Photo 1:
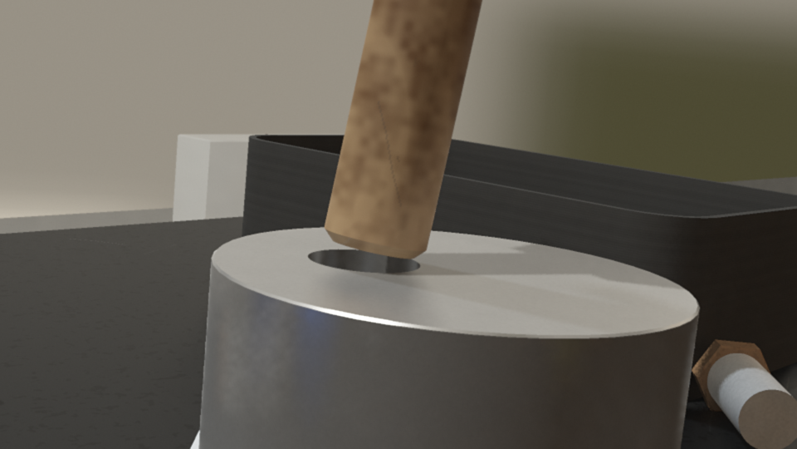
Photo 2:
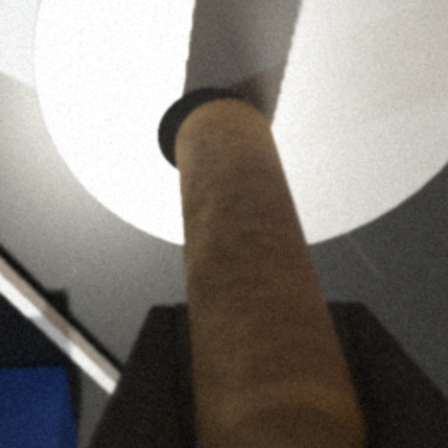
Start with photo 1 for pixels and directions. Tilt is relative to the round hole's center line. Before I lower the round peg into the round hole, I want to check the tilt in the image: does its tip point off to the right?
No
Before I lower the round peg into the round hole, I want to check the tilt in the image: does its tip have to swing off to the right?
Yes
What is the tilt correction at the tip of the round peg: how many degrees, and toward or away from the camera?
5° away from the camera
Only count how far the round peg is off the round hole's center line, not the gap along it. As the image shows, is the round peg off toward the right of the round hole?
Yes
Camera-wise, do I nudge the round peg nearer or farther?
farther
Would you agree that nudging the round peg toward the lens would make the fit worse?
Yes
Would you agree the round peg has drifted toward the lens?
Yes
